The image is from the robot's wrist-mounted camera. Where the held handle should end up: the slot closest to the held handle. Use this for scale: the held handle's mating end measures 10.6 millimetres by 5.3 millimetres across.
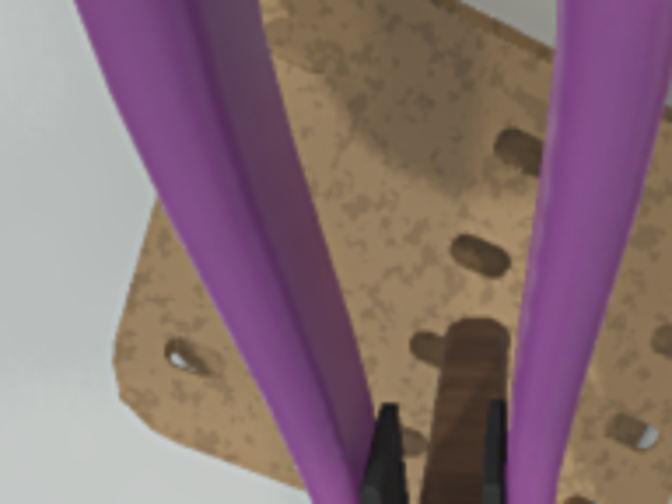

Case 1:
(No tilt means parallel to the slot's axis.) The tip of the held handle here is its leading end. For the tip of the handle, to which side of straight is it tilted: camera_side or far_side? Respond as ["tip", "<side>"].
["tip", "camera_side"]
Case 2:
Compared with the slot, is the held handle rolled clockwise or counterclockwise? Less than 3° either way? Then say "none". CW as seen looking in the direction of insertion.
Counterclockwise
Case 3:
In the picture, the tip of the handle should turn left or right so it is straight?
left
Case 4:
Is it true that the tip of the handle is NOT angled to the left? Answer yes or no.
yes
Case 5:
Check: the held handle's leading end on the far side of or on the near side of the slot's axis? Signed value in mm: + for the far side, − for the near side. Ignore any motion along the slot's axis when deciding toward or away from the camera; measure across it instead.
4.3
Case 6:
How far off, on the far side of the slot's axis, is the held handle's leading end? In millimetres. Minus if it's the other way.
4.3
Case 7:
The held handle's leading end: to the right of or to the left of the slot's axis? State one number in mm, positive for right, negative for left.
-0.9
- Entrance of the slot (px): (480, 257)
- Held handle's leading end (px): (478, 325)
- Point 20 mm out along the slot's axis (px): (482, 289)
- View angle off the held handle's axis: 26°
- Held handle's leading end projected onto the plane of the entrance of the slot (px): (476, 280)
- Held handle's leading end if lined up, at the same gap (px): (483, 299)
